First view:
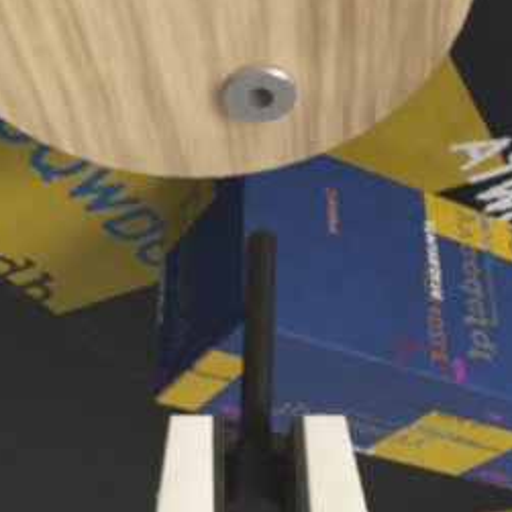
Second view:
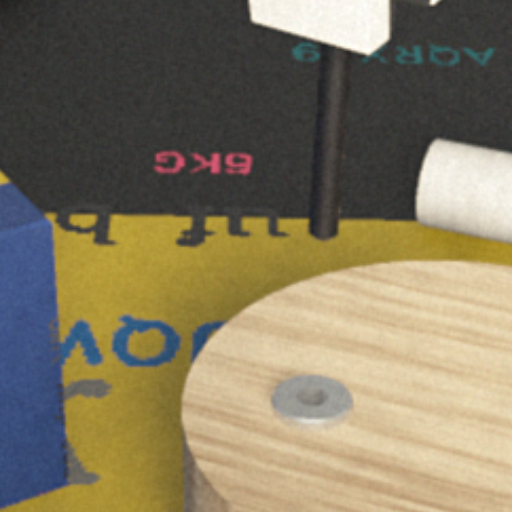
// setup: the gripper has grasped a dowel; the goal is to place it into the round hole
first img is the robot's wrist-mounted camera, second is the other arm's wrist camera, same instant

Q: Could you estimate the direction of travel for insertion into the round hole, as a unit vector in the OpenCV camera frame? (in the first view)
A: [0.03, -0.87, 0.48]

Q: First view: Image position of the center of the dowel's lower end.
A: (261, 235)

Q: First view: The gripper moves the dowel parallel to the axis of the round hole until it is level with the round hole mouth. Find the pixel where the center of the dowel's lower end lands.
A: (260, 93)

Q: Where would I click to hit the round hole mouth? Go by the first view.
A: (260, 98)

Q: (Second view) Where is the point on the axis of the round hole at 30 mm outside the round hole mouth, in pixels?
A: (316, 228)

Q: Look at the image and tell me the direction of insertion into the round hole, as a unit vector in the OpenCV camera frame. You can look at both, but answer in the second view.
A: [-0.06, 0.78, 0.63]

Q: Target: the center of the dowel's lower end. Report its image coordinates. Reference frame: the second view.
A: (322, 235)

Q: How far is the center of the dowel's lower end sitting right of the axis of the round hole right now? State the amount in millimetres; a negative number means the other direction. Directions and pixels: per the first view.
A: 0.1

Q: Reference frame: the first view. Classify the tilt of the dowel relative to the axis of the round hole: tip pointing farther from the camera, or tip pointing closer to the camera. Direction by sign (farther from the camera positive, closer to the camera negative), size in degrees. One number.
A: 1

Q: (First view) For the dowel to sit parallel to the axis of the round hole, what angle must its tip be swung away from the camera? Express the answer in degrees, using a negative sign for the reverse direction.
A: -1

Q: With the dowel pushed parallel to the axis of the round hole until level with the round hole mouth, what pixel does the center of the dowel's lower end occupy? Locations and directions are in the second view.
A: (317, 398)

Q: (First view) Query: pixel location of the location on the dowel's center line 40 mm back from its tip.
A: (253, 476)

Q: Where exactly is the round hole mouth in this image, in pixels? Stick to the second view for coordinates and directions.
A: (312, 396)

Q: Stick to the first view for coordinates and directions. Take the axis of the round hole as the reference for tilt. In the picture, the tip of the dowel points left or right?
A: right

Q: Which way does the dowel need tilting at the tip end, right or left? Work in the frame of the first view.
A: Left

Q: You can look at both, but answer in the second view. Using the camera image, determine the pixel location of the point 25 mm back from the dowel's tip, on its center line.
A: (334, 77)

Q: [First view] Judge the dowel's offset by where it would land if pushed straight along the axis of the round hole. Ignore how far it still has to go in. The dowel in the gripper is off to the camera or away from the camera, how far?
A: To the camera, 1.0 mm.

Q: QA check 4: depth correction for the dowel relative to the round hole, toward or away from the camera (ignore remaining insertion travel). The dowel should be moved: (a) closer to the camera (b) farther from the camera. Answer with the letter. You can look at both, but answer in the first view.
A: b

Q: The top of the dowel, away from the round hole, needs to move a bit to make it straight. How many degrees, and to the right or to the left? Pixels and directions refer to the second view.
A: 2° to the left

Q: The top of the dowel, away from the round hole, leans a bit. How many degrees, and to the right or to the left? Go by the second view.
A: 2° to the right
